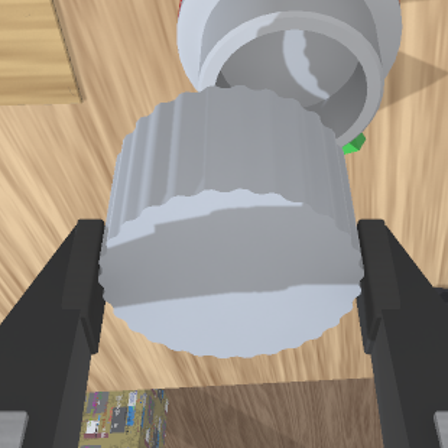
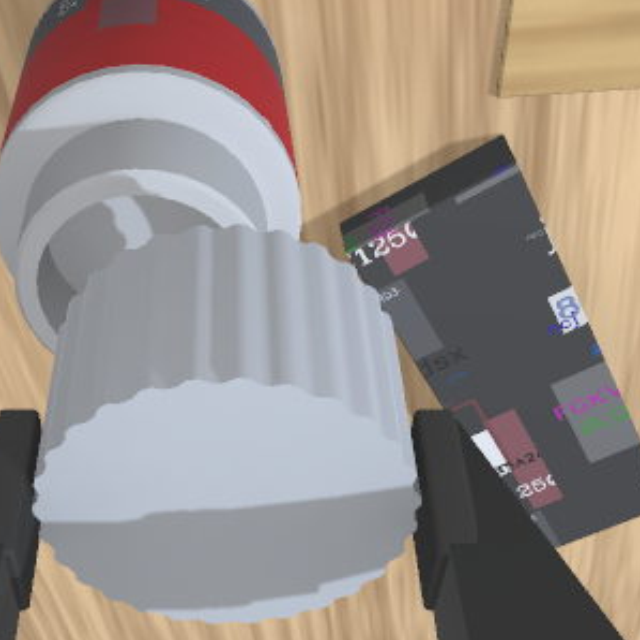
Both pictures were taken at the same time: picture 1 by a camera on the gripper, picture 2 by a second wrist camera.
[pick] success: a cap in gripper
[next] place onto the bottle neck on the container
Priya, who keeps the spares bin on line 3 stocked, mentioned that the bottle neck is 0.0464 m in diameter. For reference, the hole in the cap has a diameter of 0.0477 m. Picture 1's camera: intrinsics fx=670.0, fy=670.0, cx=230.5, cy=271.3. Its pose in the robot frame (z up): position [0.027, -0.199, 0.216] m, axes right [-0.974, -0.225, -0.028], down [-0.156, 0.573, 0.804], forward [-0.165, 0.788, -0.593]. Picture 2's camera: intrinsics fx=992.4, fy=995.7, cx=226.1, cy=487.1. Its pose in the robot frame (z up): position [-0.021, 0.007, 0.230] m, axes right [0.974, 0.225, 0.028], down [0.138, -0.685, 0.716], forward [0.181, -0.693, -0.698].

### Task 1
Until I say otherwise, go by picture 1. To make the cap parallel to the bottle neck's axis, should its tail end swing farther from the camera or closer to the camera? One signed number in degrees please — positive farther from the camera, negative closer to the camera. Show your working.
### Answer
If it were straight, the cap would be seen about 46° from end-on
It's seen about 42° from end-on
Its tail end leans 46 - 42 = 4° closer to the camera, so its leading end points farther from the camera
Answer: 4
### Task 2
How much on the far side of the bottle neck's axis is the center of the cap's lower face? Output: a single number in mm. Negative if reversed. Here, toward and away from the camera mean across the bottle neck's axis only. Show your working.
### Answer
Picture 1: leading end at (231, 183), bottle neck at (290, 97)
Picture 2: leading end at (226, 367), bottle neck at (144, 292)
Let g be the gap along the axis, d the offset away from picture 1's camera, and s the offset to the right in picture 1
s ≈ -14.1 mm
In picture 1 it looks 18.5 mm out along the axis: 0.63 g + 0.78 d + 0.05 s = 18.5
In picture 2 it looks 10.7 mm out along the axis: 0.57 g - 0.81 d + 0.11 s = 10.7
Solving: g = 26.3 mm, d = 3.4 mm
Answer: 3.4
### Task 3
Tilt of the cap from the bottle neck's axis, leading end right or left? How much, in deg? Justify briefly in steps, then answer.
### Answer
Leading end at (231, 183)
30 mm back along its center line: (231, 284)
If it were straight, that would be at (226, 290)
The difference has a component of 4.5 px right
At about 4.91 px/mm, that's 4.5 / 4.91 = 0.9 mm
Its tail end leans asin(0.9 / 30) = 2° that way, so its leading end points left
Answer: left, 2°
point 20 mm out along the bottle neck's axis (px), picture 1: (292, 153)
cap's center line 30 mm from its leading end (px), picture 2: (226, 516)
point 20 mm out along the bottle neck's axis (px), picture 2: (140, 362)
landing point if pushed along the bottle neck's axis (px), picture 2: (222, 272)
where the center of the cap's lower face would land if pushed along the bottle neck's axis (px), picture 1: (233, 108)
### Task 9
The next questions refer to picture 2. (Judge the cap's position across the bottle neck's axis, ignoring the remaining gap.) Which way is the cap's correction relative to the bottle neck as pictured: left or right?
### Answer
Left
